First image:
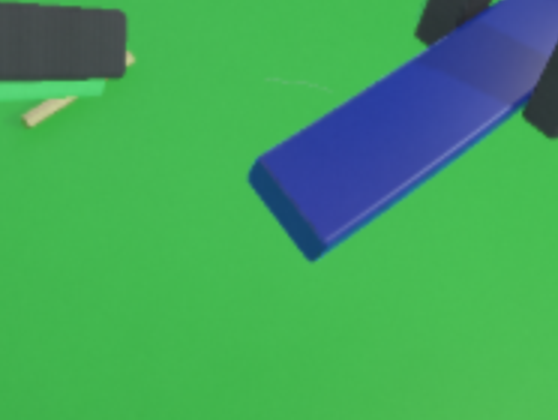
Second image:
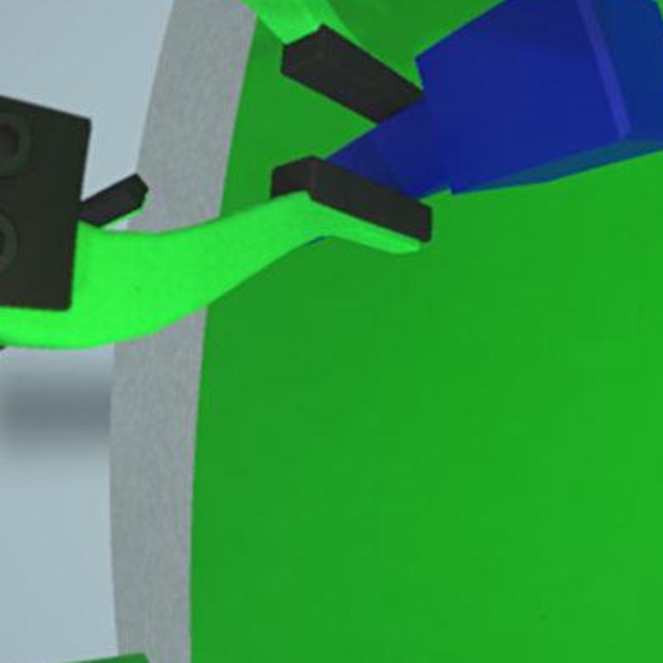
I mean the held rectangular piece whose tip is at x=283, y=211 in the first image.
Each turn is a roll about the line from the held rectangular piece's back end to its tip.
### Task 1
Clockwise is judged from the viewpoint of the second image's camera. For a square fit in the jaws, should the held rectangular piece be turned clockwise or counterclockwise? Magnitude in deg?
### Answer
clockwise, 18 deg
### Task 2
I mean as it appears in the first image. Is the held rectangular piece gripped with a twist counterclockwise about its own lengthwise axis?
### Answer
no
